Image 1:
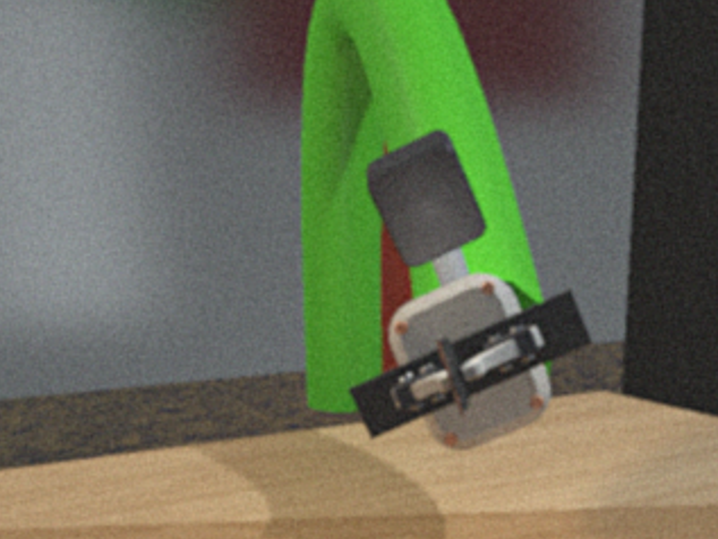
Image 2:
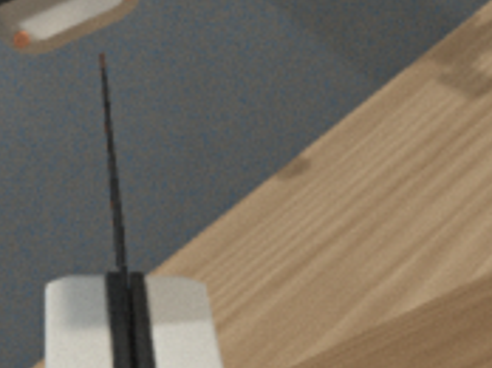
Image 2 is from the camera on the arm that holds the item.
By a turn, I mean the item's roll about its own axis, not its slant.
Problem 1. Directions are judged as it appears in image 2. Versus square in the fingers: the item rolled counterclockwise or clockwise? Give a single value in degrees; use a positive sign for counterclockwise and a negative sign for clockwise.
5
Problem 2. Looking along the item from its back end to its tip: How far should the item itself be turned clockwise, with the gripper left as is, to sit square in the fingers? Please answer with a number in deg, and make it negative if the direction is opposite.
5
